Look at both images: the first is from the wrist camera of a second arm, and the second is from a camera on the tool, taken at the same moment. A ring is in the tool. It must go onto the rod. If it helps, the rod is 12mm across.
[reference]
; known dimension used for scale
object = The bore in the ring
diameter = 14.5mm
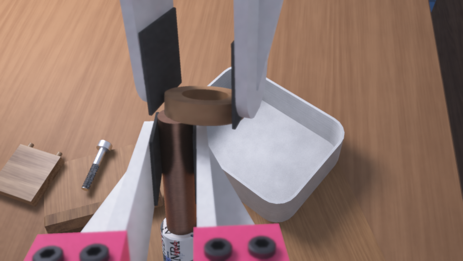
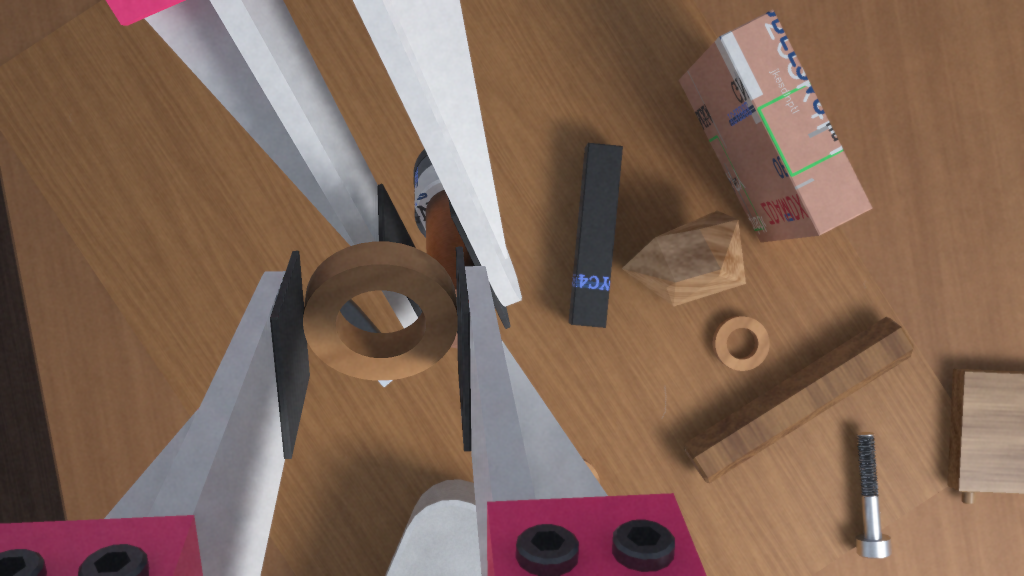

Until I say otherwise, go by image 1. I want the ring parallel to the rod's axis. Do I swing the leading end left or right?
right

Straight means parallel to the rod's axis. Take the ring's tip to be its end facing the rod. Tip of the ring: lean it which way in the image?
Right

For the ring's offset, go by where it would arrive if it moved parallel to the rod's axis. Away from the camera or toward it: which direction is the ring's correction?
Away from the camera.

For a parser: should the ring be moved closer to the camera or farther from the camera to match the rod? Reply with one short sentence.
It should be moved farther from the camera.

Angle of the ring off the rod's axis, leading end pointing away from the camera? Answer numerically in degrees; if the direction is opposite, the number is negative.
-11

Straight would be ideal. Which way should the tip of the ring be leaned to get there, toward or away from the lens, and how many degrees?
Away from the lens, 11°

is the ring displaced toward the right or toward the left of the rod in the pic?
toward the right
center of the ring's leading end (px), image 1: (204, 114)
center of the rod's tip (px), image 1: (175, 115)
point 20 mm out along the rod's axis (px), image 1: (171, 58)
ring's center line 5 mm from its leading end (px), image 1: (205, 98)
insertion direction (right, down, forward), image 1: [-0.01, 0.87, 0.49]
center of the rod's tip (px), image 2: (462, 319)
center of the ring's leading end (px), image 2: (381, 300)
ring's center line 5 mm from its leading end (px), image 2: (381, 320)
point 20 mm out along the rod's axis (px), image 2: (467, 379)
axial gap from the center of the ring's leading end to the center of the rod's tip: 6 mm
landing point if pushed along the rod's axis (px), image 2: (382, 283)
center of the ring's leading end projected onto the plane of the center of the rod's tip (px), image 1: (205, 131)
